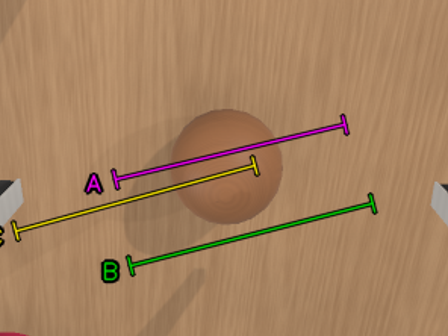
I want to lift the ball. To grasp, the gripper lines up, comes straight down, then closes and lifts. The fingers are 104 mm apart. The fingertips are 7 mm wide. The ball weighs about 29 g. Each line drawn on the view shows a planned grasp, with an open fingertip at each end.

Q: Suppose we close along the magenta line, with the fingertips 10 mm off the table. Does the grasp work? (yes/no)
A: yes
